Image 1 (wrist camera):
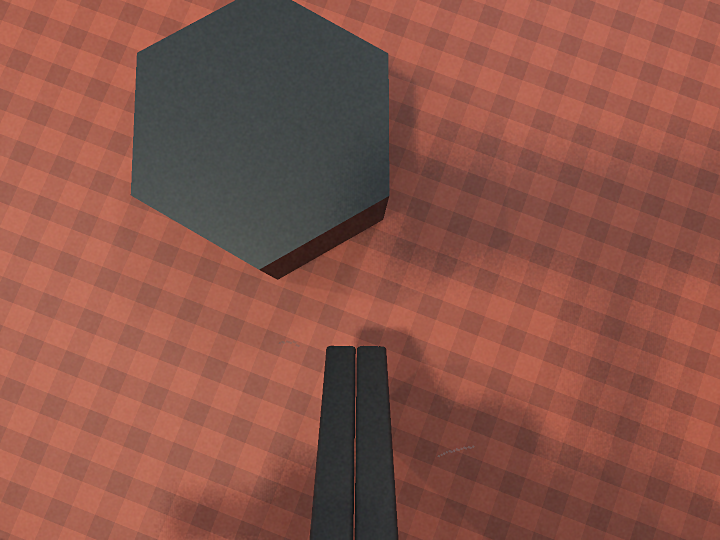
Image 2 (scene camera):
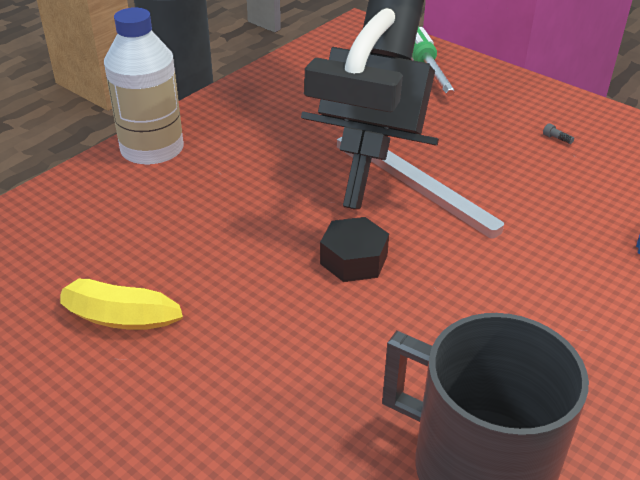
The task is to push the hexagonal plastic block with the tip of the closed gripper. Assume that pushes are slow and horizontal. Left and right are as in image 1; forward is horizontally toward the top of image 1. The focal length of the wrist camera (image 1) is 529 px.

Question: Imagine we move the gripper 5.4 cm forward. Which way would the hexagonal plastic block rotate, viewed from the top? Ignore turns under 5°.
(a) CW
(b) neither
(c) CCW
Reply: c

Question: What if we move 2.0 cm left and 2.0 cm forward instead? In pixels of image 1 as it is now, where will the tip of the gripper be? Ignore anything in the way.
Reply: [258, 281]

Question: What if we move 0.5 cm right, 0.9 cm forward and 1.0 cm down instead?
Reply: [380, 336]
